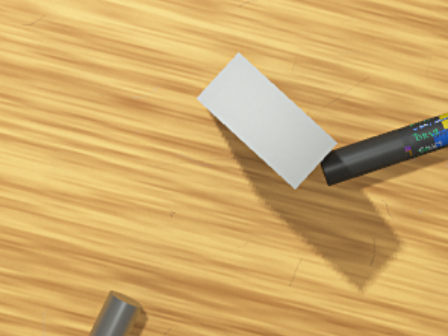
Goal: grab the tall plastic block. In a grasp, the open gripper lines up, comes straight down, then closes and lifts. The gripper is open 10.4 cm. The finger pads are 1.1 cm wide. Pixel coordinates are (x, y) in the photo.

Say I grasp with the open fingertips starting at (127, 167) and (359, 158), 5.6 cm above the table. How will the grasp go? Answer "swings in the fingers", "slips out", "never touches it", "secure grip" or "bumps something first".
slips out
